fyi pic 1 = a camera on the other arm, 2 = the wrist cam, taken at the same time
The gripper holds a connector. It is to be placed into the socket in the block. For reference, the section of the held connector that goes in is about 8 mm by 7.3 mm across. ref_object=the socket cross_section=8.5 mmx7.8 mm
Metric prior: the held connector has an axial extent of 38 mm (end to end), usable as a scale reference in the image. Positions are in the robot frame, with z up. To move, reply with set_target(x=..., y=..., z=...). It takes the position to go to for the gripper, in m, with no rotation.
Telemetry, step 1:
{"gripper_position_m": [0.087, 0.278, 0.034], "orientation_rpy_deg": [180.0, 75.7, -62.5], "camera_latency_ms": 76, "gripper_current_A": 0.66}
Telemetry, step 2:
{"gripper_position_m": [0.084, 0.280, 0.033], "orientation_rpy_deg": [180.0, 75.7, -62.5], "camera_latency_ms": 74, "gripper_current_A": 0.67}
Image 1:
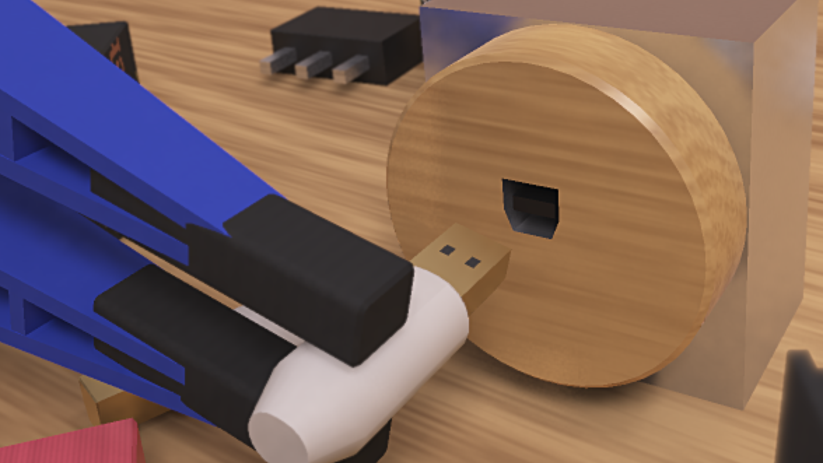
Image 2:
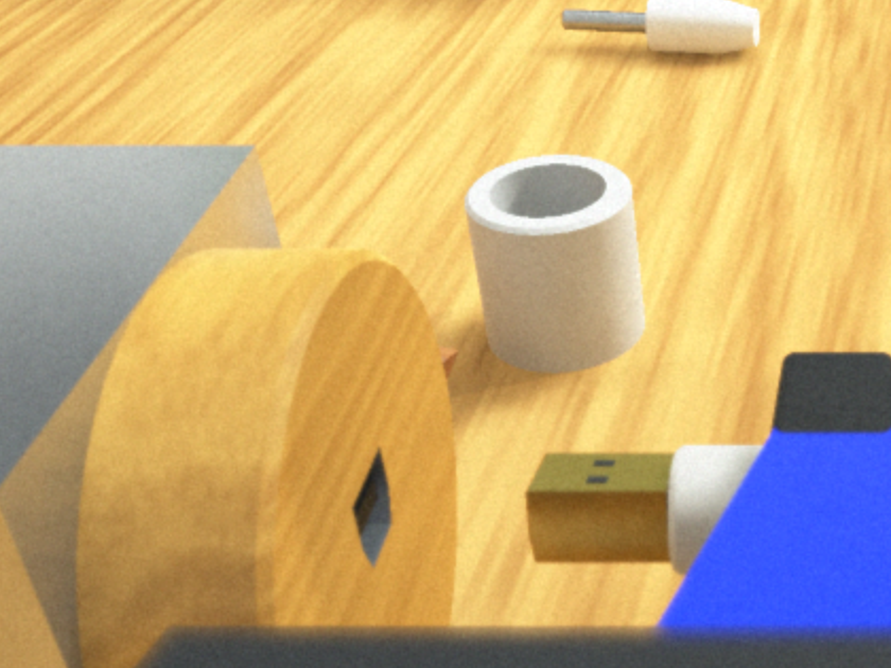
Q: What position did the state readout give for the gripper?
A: [0.084, 0.280, 0.033]
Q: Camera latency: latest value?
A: 74 ms
